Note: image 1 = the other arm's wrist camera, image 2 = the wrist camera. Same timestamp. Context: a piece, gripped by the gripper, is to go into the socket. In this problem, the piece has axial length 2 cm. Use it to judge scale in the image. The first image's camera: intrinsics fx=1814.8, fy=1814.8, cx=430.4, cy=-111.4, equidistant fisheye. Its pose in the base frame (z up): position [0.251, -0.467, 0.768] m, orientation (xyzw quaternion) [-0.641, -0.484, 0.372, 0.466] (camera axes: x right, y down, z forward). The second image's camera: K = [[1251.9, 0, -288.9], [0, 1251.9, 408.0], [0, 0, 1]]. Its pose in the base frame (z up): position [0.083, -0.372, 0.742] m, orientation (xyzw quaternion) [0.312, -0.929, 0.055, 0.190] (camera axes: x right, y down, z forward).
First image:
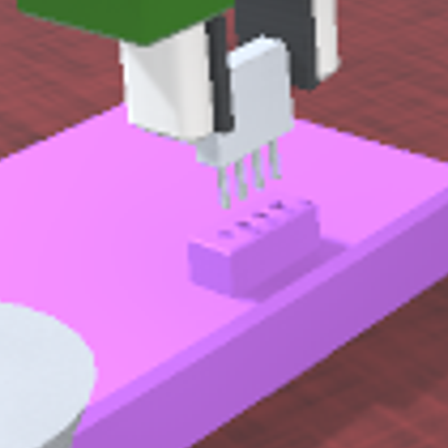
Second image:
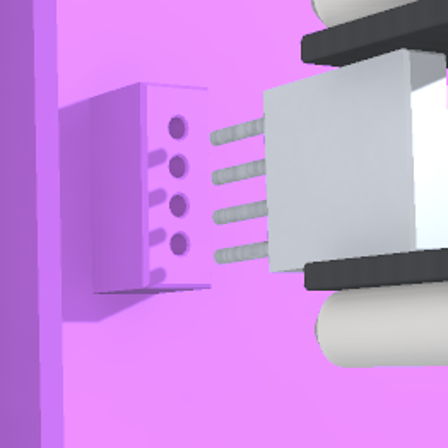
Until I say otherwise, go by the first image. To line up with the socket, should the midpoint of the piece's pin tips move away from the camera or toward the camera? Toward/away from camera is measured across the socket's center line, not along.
Toward
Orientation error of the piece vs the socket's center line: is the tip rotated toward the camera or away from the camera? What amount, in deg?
0°
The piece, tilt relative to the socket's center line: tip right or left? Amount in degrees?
2° right
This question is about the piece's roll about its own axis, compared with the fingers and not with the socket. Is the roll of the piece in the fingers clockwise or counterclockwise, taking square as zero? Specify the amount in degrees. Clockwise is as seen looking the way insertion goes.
0°
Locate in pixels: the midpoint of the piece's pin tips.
[251, 192]
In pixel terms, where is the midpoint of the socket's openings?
[253, 219]
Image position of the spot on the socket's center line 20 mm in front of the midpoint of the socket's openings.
[243, 86]
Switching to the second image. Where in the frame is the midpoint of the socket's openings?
[179, 186]
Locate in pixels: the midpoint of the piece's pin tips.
[217, 197]
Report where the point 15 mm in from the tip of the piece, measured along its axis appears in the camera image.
[366, 165]
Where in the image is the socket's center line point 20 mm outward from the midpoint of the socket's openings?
[372, 147]
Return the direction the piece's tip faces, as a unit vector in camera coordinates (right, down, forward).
[-0.40, 0.01, 0.91]
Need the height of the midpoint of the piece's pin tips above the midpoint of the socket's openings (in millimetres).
3.2
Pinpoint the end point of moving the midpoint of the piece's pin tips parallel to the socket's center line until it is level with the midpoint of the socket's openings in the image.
[190, 202]
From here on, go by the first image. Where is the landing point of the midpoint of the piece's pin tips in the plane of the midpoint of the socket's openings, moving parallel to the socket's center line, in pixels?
[252, 212]
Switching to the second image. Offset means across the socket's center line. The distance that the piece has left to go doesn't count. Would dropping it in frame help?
No
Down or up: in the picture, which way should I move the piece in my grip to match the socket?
up
